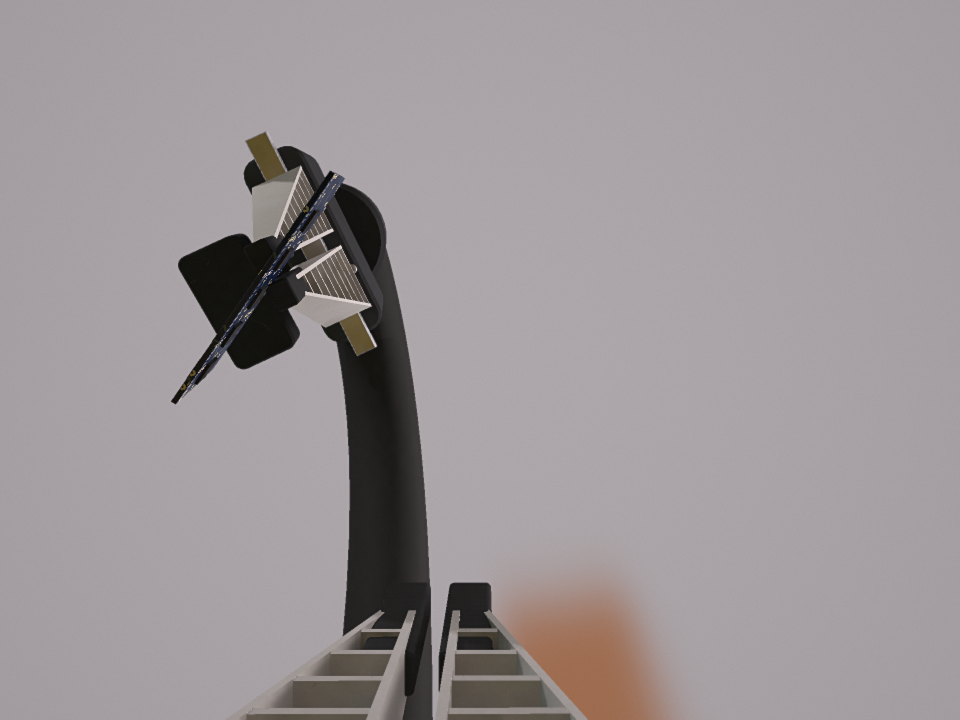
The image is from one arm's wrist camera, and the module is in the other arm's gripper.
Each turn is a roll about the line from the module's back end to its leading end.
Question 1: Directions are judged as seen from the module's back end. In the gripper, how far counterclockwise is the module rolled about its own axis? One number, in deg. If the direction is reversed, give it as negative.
-29
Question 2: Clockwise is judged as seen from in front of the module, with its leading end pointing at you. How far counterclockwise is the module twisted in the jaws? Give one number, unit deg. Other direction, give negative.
29
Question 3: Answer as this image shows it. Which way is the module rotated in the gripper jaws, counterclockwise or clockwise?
Counterclockwise
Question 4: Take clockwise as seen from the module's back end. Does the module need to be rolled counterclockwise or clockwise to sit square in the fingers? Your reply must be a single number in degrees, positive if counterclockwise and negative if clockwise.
29
